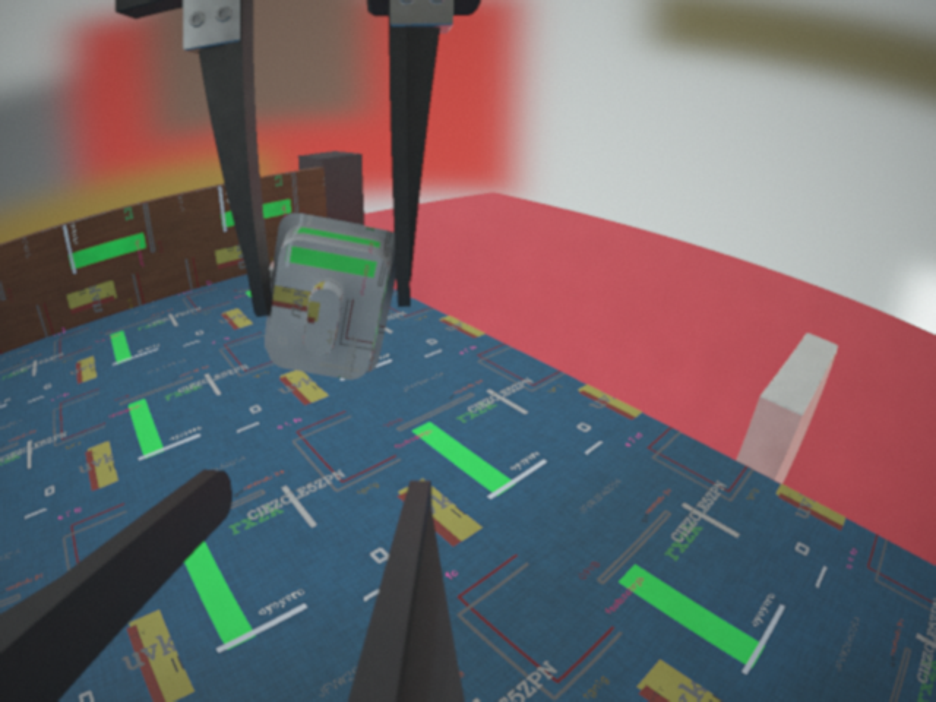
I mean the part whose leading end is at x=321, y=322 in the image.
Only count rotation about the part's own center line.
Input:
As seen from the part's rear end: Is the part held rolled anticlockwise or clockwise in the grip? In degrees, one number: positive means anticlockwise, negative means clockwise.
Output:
15
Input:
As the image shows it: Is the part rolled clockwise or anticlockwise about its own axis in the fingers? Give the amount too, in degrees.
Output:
15° clockwise
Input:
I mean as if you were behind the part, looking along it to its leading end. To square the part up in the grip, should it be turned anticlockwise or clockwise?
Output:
clockwise
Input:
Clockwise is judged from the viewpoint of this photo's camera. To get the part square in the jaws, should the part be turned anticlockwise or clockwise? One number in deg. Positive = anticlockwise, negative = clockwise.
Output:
15
